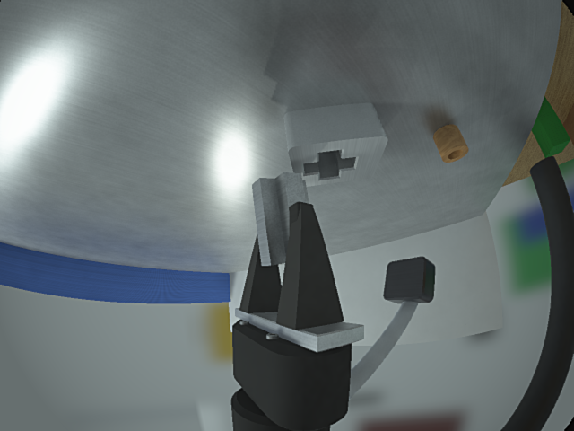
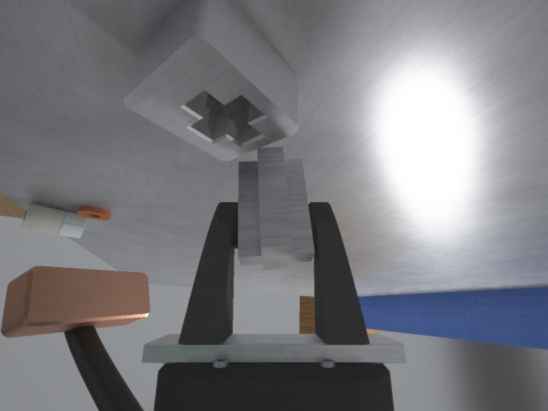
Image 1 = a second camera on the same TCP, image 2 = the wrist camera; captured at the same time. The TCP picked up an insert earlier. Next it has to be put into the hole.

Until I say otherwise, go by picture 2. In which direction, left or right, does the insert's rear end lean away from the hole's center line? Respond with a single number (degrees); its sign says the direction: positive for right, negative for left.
+5.3
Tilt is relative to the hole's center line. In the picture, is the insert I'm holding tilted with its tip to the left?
Yes
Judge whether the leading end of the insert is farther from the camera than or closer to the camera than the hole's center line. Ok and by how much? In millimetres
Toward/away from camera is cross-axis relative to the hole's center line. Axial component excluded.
Farther, 20.9 mm
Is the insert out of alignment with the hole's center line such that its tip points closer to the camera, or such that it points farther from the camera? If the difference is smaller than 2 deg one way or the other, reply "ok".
Farther
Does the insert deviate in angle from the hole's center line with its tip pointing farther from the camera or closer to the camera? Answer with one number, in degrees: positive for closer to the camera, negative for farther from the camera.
-7.9
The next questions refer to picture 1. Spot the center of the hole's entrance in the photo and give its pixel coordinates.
(330, 166)
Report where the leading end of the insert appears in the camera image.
(279, 182)
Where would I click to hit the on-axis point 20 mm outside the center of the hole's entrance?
(336, 199)
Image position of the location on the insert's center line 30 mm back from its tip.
(286, 236)
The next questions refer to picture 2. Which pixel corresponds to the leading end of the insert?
(270, 167)
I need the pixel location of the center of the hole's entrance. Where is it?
(225, 122)
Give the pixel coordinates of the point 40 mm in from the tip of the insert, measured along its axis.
(275, 251)
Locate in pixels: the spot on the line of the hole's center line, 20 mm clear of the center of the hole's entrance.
(218, 168)
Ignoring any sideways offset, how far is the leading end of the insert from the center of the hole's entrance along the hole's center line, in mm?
5.6 mm
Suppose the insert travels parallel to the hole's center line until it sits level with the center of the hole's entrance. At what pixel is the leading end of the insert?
(271, 156)
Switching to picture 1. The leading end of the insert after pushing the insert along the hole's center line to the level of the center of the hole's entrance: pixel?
(278, 173)
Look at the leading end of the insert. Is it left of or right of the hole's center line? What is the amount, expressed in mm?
Left, 29.3 mm
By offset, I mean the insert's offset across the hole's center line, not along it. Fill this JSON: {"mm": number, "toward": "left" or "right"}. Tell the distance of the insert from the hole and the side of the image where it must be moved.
{"mm": 29.3, "toward": "right"}
